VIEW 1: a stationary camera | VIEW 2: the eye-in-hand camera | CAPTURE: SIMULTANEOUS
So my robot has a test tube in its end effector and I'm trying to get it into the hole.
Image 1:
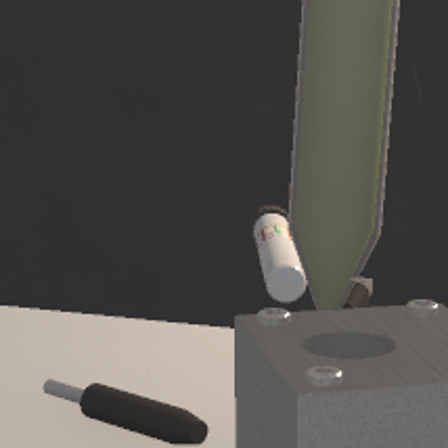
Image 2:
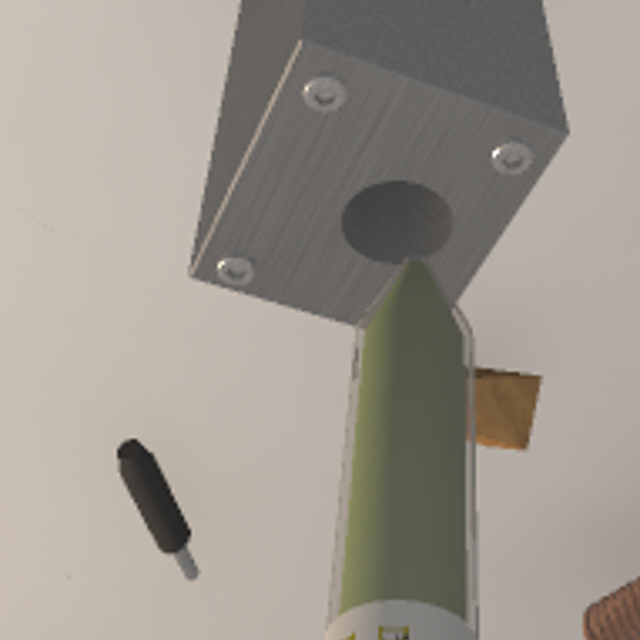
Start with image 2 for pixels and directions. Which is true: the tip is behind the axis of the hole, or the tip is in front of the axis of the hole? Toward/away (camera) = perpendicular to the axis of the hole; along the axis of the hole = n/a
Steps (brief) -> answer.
Image 2: tip at (417, 265), hole at (397, 223)
Image 1: tip at (328, 310), hole at (349, 344)
Let g be the gap along the axis, d the offset away from image 2's camera, and s the offset to the right in image 2
s ≈ 2.5 mm
In image 2 it looks 5.4 mm out along the axis: 0.68 g + 0.73 d - 0.01 s = 5.4
In image 1 it looks 5.4 mm out along the axis: 0.96 g + 0.22 d - 0.19 s = 5.4
Solving: g = 5.6 mm, d = 2.2 mm
=> Behind

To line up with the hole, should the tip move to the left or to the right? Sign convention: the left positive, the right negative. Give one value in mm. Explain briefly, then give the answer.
Tip at (417, 265), hole at (397, 223)
Gap along the axis ≈ 5.7 mm
Pushed straight in, it lands at (416, 235)
Its miss has a component of 18.7 px to the right
Scale that way ≈ 7.4 px/mm
Offset = 18.7 / 7.4 = 2.5 mm
=> 2.5

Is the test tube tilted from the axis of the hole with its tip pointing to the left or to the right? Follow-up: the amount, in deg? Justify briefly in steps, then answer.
Tip at (417, 265)
30 mm back along its center line: (409, 452)
If it were straight, that would be at (422, 460)
The difference has a component of 13.1 px to the left
At about 9.06 px/mm, that's 13.1 / 9.06 = 1.4 mm
Its rear end leans asin(1.4 / 30) = 3° that way, so its tip points to the right
=> 3° right

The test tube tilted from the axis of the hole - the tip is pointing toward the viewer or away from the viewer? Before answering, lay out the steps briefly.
If it were straight, the test tube would be seen about 45° from end-on
It's seen about 43° from end-on
Its rear end leans 45 - 43 = 2° toward the viewer, so its tip points away from the viewer
=> Away
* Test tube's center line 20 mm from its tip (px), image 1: (337, 186)
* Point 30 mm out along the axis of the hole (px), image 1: (351, 158)
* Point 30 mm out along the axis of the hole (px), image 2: (399, 405)
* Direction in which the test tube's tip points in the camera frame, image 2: [0.05, -0.53, 0.85]
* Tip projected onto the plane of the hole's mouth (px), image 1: (328, 344)
